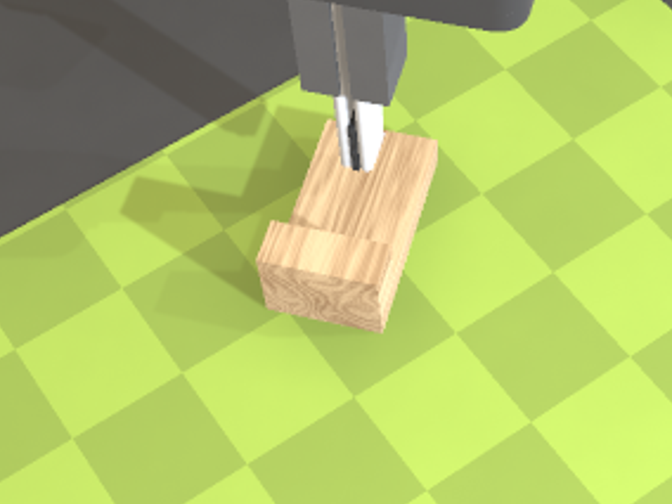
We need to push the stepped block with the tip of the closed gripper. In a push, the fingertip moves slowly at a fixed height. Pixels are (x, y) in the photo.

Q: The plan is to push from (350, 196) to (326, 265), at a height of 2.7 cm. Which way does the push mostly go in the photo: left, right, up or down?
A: down

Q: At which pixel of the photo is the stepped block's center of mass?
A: (347, 234)

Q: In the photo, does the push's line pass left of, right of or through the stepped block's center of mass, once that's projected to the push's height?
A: Through it

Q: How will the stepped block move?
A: It slides along with almost no turn.
